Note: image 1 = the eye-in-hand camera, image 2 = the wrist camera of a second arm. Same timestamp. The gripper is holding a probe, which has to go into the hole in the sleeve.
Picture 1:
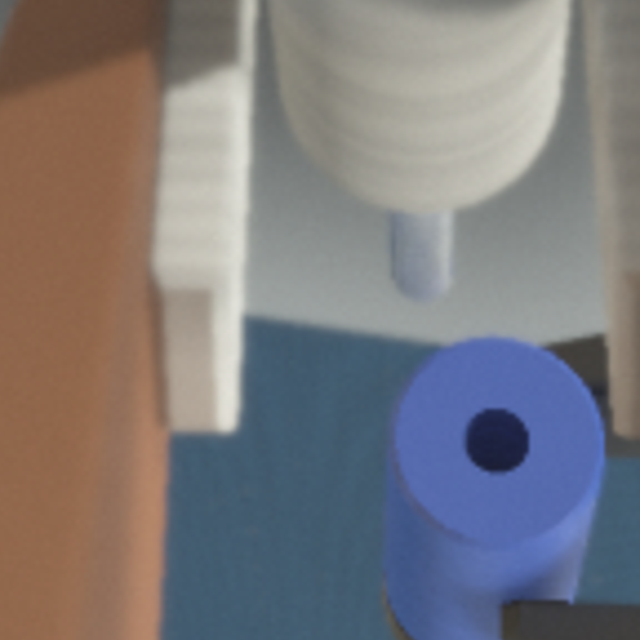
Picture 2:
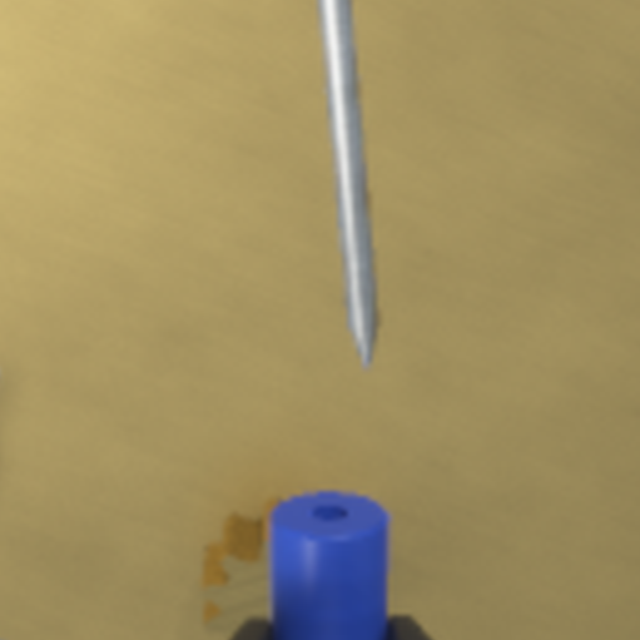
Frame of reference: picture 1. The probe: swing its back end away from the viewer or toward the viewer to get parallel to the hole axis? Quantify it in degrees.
5° away

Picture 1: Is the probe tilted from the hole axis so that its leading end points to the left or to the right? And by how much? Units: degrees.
1° right

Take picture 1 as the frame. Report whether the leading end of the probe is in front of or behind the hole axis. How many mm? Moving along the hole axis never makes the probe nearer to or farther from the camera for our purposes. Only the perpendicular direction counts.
4 mm behind
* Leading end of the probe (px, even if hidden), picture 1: (422, 291)
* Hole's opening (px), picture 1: (496, 440)
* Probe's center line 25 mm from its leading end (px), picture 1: (420, 172)
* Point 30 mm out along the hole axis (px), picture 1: (518, 267)
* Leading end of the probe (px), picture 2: (367, 369)
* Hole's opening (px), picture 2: (329, 512)
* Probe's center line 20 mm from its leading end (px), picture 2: (349, 161)
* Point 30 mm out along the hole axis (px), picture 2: (327, 202)
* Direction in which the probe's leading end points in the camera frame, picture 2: [0.10, 0.95, 0.29]
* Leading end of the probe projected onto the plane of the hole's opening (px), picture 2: (367, 495)
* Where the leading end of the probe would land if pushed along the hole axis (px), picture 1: (417, 364)

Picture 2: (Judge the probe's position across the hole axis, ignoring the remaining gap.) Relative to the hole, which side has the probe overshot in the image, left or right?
Right

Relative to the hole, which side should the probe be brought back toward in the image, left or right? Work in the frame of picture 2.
Left
